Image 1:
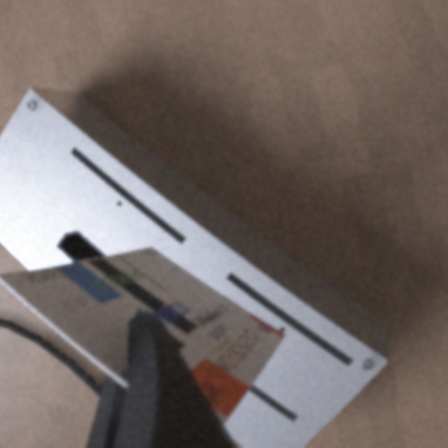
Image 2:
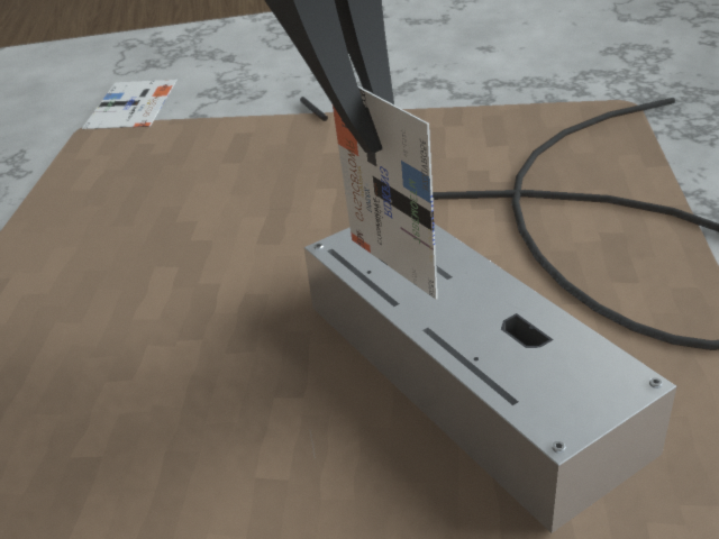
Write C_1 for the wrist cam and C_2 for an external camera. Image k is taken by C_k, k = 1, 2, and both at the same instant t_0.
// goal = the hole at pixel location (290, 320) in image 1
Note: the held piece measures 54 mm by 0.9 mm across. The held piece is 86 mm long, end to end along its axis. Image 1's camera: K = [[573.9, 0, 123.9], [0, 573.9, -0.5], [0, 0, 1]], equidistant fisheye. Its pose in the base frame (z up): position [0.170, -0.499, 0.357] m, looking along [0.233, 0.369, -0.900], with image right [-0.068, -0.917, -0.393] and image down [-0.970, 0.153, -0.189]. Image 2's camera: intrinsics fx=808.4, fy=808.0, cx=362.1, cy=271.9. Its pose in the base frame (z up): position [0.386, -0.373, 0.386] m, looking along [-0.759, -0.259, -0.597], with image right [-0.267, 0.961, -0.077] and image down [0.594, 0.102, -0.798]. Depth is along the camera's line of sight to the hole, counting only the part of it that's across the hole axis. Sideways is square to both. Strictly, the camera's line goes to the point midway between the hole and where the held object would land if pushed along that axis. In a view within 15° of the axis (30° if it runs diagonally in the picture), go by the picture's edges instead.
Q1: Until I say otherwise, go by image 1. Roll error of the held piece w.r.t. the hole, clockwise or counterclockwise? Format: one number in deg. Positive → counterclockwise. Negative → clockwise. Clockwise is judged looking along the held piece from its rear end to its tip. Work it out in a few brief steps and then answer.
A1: Across its tip, its midline runs from [154, 249] to [281, 333]
Matched to the hole, that would run from [158, 243] to [276, 339]
So it's rolled about 6° counterclockwise
Answer: +6
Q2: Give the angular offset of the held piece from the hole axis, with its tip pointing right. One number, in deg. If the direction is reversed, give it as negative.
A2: +4
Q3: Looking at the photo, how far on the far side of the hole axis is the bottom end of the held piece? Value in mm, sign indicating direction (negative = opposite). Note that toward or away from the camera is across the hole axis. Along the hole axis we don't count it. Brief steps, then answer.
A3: Image 1: tip at [216, 291], hole at [290, 320]
Image 2: tip at [392, 268], hole at [361, 276]
Let g be the gap along the axis, d the offset away from image 1's camera, and s the offset to the right in image 1
s ≈ -27.1 mm
In image 1 it looks -1.3 mm out along the axis: 0.36 g + 0.92 d + 0.16 s = -1.3
In image 2 it looks 2.0 mm out along the axis: 0.8 g + 0.38 d + 0.46 s = 2.0
Solving: g = 20.3 mm, d = -4.6 mm
Answer: -4.6
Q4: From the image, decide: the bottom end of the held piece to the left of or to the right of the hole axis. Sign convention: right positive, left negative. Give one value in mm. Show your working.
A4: Tip at [216, 291], hole at [290, 320]
Gap along the axis ≈ 20.3 mm
Pushed straight in, it lands at [230, 275]
Its miss has a component of 74.6 px left
Scale that way ≈ 2.75 px/mm
Offset = 74.6 / 2.75 = 27.1 mm
Answer: -27.1
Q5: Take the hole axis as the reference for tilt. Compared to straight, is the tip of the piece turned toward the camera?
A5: No
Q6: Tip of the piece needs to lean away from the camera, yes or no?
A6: No
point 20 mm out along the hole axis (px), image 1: [282, 341]
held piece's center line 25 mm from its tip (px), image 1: [192, 305]
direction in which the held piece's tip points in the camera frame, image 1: [0.41, 0.31, 0.86]
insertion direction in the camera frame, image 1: [0.39, 0.19, 0.90]
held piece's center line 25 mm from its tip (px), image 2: [388, 224]
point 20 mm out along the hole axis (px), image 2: [358, 241]
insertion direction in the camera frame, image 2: [0.08, 0.80, 0.60]
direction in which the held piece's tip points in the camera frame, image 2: [0.10, 0.72, 0.69]
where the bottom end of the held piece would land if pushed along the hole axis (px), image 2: [395, 305]
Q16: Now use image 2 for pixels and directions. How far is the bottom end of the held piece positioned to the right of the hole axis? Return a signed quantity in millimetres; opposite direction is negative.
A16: +14.4
